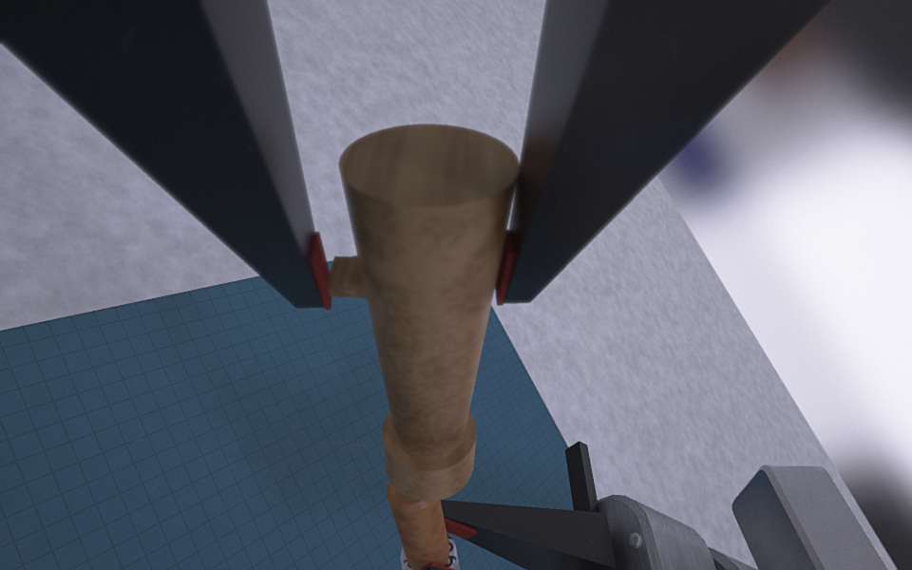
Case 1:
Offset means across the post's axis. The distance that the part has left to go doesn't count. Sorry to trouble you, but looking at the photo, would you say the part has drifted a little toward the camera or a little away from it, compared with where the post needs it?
toward
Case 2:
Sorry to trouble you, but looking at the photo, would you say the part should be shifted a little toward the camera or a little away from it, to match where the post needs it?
away
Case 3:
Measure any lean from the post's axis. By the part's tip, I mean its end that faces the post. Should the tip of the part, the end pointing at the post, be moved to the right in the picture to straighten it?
Yes
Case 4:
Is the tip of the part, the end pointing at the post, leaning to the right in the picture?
No
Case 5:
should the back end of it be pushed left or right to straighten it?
left
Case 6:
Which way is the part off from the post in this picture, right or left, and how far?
Right, 6 mm
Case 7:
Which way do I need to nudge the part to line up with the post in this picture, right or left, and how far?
Left, 6 mm
